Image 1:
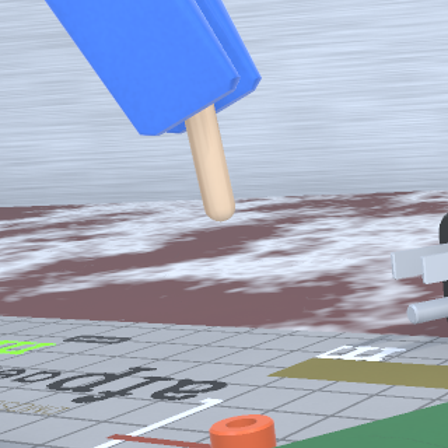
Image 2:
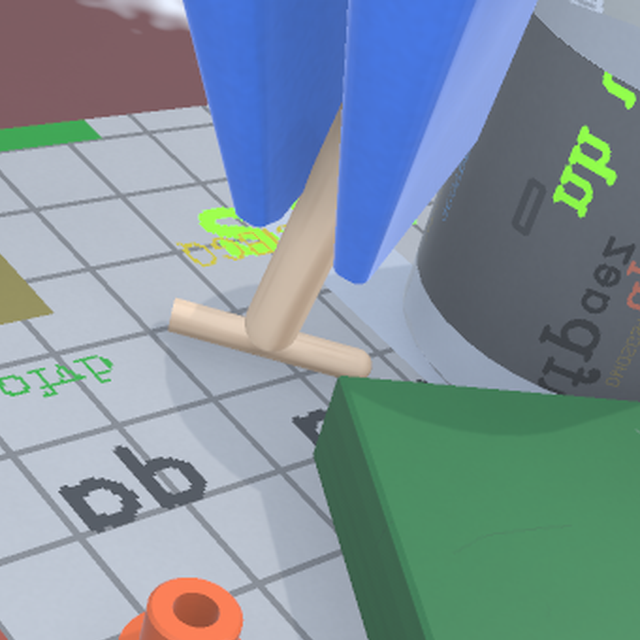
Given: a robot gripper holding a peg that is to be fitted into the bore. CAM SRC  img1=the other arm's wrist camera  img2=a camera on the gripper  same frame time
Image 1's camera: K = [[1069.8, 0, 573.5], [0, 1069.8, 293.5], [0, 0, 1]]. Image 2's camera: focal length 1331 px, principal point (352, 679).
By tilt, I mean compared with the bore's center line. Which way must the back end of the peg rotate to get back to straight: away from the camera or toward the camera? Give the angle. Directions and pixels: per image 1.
Away from the camera, 8°
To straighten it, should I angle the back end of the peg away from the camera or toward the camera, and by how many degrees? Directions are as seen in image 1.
Away from the camera, 8 degrees
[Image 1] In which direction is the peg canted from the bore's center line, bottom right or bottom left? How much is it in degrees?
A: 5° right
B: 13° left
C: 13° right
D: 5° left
A
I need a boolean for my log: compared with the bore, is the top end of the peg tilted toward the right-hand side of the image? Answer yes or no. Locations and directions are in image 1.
no
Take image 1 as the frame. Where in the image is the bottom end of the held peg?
(222, 220)
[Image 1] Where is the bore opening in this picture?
(241, 423)
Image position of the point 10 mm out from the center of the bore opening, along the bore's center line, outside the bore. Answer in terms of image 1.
(233, 360)
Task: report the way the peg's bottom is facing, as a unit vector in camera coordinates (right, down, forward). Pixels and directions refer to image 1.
[0.10, 0.93, 0.35]
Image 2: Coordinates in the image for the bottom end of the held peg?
(263, 342)
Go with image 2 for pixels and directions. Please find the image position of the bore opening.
(196, 609)
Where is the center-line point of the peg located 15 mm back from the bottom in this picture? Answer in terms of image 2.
(332, 198)
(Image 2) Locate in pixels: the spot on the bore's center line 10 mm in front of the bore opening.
(215, 537)
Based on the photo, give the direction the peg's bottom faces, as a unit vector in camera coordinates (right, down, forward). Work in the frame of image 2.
[-0.39, 0.52, 0.75]
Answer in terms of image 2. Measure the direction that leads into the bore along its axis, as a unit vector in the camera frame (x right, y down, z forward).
[-0.27, 0.64, 0.72]
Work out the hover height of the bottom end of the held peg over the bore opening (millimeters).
32 mm
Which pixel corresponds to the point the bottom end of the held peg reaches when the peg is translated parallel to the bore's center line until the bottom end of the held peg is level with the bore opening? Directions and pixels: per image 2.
(193, 603)
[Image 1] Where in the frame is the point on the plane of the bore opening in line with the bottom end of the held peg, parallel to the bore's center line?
(246, 421)
